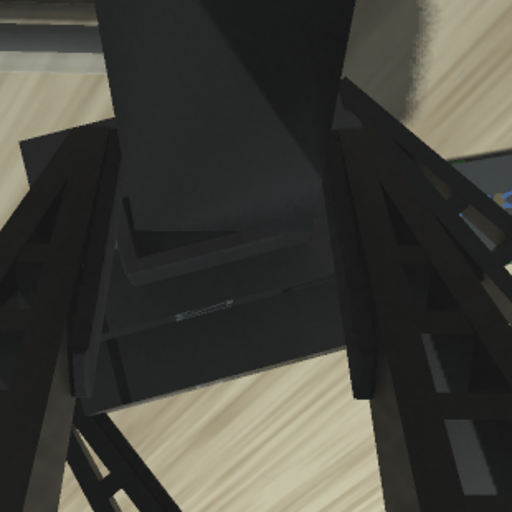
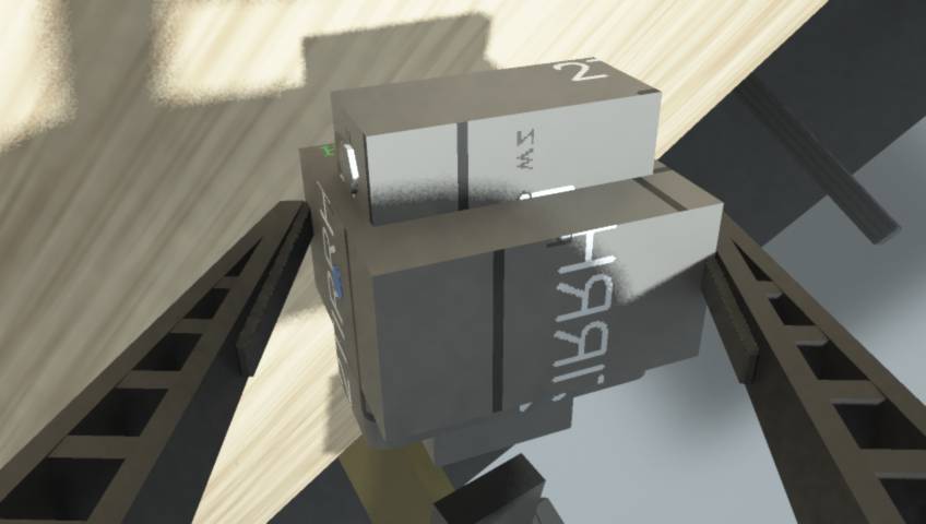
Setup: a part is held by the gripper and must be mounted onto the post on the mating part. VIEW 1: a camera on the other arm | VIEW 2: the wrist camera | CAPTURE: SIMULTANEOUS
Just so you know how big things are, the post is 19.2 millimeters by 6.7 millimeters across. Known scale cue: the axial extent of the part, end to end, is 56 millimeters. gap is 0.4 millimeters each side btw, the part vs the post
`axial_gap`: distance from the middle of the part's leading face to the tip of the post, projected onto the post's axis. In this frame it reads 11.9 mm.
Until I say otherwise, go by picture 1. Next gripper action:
Tilt the part's tail end 13° to the near side, pivoting on its leading end. Roll it 15° counterclockwise, as seen from its tail end. Move the part 1.6 mm right and 4.4 mm to the near side. Then slide it straight on.
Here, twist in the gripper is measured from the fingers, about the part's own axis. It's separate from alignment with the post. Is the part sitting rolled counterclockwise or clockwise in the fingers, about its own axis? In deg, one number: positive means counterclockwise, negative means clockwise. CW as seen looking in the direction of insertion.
+24
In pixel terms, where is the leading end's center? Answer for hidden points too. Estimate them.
[209, 207]
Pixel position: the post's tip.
[223, 202]
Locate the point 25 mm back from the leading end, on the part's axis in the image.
[210, 237]
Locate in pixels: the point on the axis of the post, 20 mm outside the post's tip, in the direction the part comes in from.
[223, 265]
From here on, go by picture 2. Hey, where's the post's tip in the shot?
[490, 491]
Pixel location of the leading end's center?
[492, 425]
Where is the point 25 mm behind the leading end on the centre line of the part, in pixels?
[493, 296]
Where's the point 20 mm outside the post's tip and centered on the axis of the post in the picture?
[508, 417]
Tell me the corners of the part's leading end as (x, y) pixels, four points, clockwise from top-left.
[412, 422], [542, 387], [573, 428], [435, 469]
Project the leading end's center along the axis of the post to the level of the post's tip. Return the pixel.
[482, 468]
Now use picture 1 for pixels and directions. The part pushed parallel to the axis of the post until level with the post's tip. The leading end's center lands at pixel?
[208, 165]
